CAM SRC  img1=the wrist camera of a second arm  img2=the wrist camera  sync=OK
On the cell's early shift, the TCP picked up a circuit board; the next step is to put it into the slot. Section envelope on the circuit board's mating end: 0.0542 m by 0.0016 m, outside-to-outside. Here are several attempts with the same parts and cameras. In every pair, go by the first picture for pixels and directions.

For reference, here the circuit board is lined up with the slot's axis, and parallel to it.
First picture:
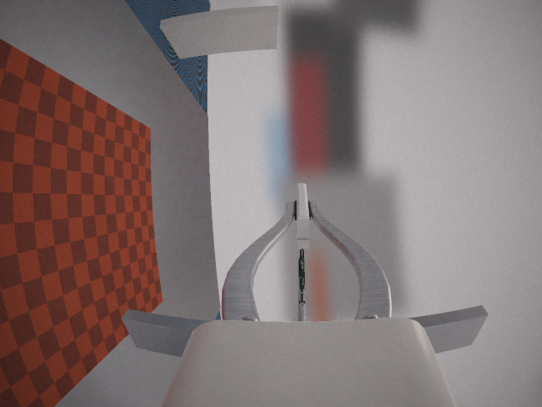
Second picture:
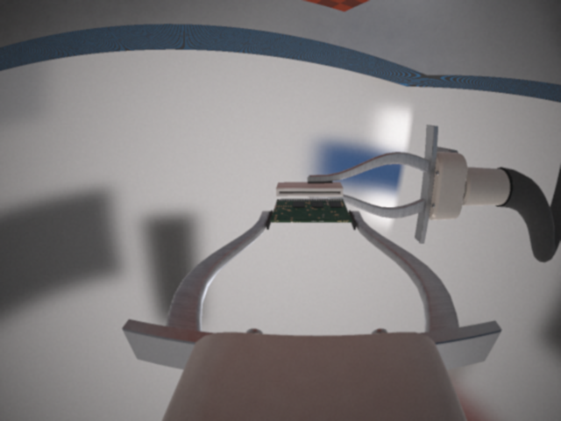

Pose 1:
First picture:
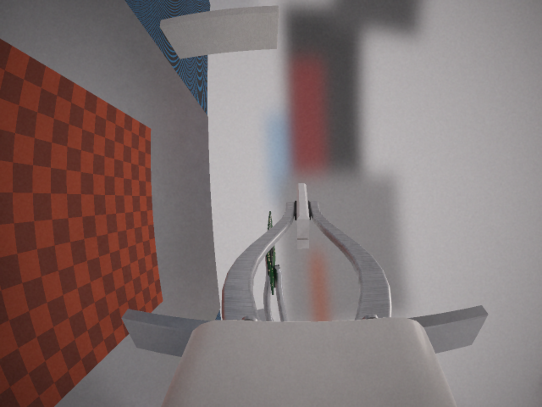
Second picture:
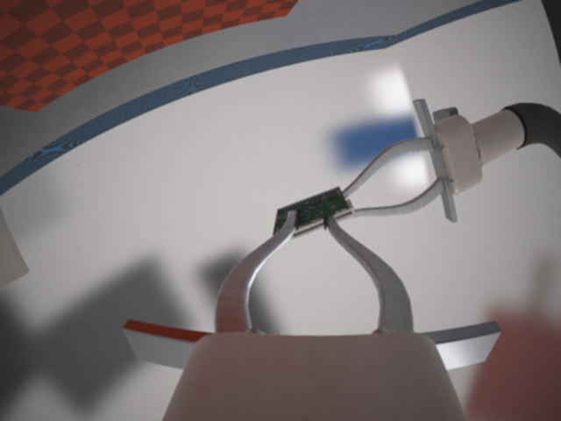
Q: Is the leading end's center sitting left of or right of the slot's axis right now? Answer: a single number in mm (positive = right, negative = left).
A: -25.7

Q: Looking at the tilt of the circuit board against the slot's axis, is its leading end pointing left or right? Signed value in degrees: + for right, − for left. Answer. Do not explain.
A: -2

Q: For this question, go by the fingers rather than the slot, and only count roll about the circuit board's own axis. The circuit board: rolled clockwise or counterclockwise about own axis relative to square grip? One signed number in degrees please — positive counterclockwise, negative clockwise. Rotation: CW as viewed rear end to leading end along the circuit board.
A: 21

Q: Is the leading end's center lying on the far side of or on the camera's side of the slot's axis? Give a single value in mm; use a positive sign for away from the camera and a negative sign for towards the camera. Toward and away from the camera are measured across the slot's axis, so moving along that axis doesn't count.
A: 3.0

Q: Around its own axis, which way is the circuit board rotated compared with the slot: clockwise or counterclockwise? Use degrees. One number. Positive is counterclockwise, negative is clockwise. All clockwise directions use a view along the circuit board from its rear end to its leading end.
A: -2
